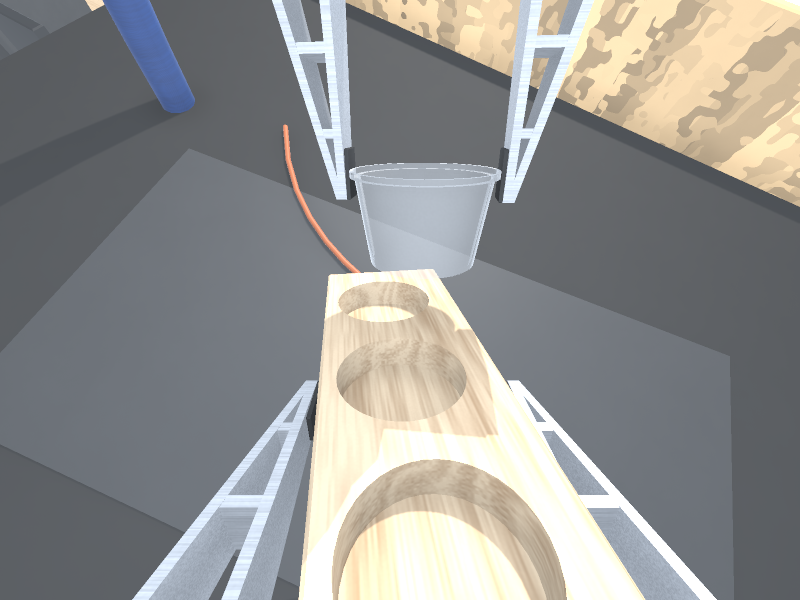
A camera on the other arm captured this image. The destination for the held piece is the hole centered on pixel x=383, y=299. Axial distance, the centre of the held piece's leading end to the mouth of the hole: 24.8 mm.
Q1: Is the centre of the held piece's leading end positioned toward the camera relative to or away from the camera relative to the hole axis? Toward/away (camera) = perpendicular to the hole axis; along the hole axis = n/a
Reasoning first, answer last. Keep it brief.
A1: Leading end at [421, 259], hole at [383, 299]
Gap along the axis ≈ 24.8 mm
Pushed straight in, it lands at [420, 316]
Its miss has a component of 17.0 px toward the camera
Scale that way ≈ 1.08 px/mm
Offset = 17.0 / 1.08 = 15.7 mm
=> Toward
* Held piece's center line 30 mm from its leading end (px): [424, 175]
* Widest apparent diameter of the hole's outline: 90 px
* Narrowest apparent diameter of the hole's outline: 40 px
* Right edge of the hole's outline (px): [428, 299]
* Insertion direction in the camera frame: [0.00, 0.89, 0.45]
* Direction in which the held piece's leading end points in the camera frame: [0.00, 0.89, 0.45]
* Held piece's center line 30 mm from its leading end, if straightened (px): [424, 175]
